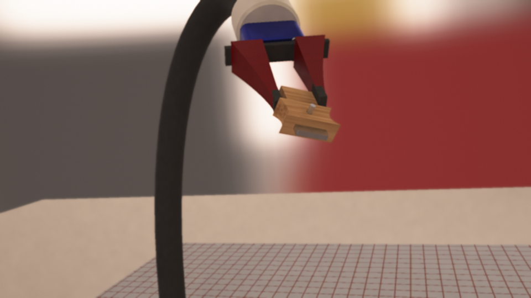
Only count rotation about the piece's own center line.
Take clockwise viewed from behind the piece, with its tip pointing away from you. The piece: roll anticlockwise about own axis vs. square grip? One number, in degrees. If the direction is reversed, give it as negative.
19
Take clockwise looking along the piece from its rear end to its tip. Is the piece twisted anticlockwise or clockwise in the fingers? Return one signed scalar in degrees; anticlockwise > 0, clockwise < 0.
19
